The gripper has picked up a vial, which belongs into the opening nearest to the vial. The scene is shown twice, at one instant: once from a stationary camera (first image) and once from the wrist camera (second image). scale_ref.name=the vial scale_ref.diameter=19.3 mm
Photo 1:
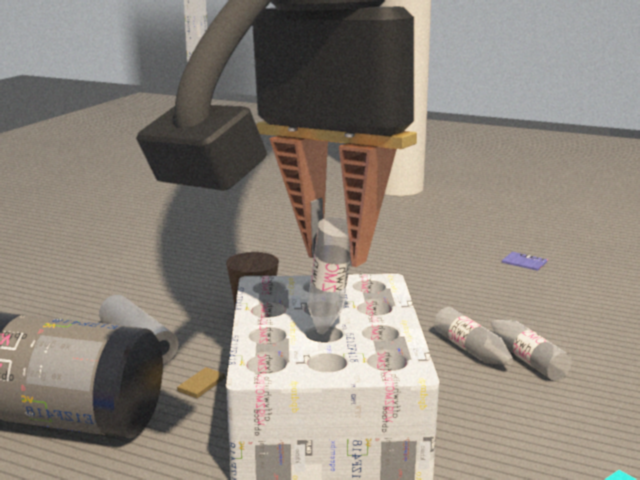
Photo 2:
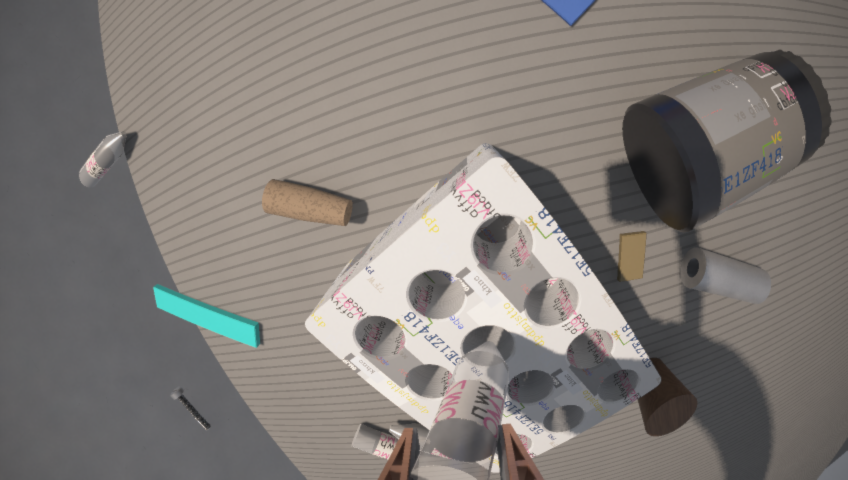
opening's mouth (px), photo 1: (324, 333)
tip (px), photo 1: (321, 331)
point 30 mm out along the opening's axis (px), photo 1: (324, 283)
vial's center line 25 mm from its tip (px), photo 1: (327, 294)
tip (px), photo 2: (489, 346)
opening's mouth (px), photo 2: (488, 348)
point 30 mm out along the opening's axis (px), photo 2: (492, 402)
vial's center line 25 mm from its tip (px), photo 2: (478, 386)
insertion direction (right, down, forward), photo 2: [0.11, -0.35, 0.93]
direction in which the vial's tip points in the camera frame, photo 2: [0.30, -0.29, 0.91]
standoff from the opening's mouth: 2 mm
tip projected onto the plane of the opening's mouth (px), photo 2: (489, 343)
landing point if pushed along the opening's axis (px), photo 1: (321, 334)

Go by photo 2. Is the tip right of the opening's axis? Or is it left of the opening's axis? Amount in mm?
0 mm

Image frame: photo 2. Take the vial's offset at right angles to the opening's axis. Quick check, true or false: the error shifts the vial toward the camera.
True

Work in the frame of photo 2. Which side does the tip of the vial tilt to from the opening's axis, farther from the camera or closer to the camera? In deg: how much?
5° farther

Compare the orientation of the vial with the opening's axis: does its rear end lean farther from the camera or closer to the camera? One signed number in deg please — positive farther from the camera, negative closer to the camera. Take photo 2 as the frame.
-5

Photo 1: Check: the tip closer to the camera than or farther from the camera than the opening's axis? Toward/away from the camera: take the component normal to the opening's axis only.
closer
